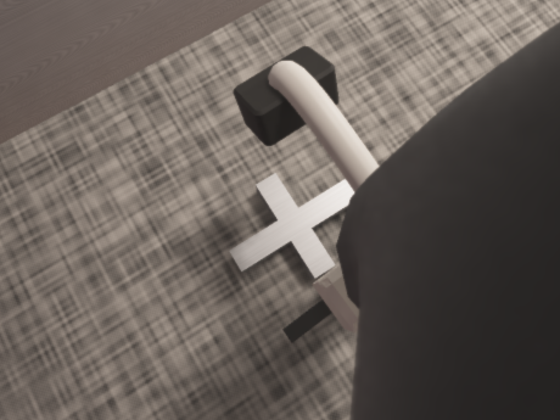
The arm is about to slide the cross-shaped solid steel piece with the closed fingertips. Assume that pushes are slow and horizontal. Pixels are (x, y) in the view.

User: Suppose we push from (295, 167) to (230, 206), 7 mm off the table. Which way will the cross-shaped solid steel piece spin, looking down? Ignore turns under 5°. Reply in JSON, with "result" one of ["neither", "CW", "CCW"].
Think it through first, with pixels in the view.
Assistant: In the view, it goes mostly left.
The center of mass is at (293, 226).
The push's line passes above the center of mass.
Pushing left, above the center of mass, turns it counterclockwise.
Answer: {"result": "CCW"}
